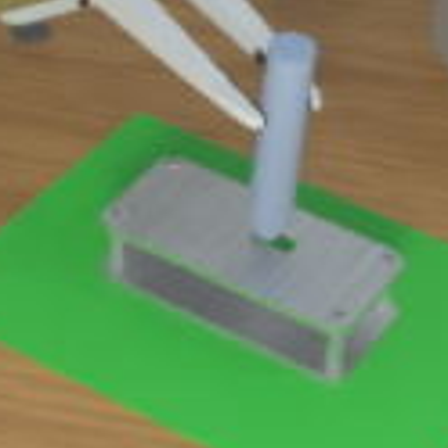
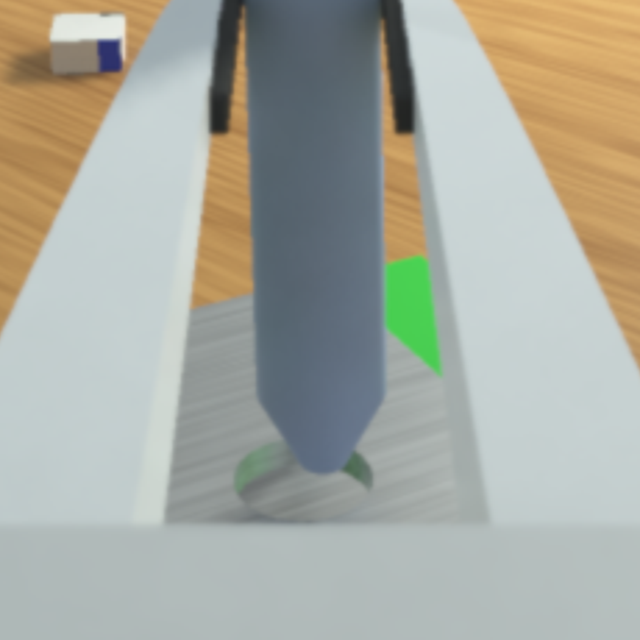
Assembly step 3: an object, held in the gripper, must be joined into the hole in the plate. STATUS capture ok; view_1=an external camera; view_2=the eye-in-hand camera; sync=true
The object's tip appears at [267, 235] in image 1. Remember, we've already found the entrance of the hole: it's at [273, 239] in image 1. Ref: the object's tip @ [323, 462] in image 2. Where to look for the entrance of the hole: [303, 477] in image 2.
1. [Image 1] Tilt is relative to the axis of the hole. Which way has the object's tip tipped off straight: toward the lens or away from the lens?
Away from the lens, by 3°.
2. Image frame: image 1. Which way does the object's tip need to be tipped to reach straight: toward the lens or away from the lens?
Toward the lens, by 3°.
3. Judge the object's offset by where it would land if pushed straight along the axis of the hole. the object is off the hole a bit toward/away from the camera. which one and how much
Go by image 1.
toward, 0.9 mm
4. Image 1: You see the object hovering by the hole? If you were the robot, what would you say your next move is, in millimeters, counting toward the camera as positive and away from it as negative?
-0.9 mm
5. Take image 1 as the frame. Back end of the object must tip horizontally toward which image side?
Left
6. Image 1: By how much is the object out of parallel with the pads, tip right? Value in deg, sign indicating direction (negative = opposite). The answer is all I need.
-1
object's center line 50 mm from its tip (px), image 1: [281, 127]
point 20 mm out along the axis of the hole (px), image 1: [276, 195]
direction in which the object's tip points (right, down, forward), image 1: [-0.11, 0.78, 0.61]
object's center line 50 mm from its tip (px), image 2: [313, 54]
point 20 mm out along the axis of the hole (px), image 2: [301, 326]
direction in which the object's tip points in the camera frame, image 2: [0.02, 0.98, 0.19]
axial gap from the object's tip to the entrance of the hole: 2.4 mm
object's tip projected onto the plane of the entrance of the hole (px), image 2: [323, 480]
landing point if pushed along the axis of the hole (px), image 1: [266, 241]
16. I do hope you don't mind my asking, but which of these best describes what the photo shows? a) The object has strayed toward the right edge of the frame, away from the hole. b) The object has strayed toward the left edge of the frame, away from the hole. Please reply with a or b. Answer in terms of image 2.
a
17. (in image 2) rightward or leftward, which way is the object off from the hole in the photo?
rightward
